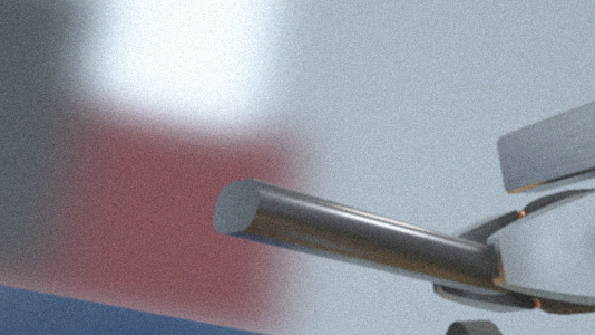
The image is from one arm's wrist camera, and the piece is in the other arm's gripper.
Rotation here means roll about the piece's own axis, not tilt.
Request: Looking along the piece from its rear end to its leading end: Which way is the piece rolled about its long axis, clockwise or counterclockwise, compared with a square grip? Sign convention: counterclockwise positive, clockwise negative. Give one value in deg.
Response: 4
